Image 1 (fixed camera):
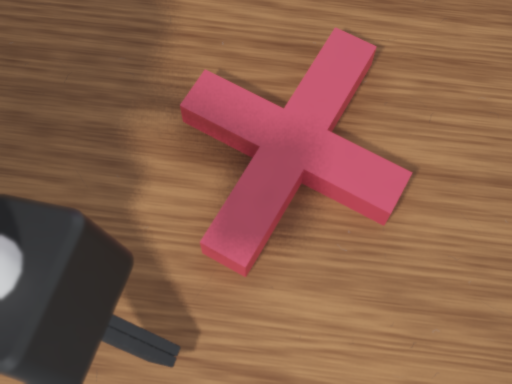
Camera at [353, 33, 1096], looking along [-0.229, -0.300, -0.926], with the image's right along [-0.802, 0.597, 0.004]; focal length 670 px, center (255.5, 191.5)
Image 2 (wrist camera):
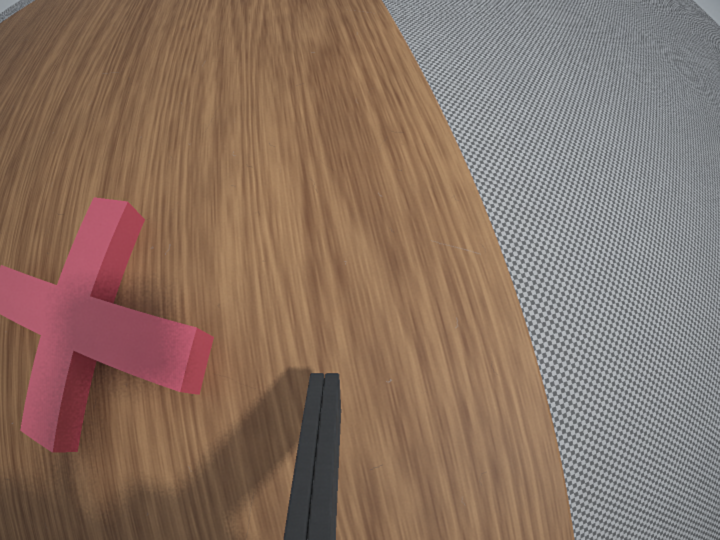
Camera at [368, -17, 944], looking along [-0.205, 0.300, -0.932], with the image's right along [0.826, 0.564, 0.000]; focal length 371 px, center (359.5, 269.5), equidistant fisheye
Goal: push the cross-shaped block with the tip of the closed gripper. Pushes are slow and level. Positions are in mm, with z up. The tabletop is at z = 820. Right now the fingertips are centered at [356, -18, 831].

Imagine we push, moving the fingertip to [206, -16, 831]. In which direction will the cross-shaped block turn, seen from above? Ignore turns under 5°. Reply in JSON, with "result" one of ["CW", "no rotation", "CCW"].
{"result": "CCW"}
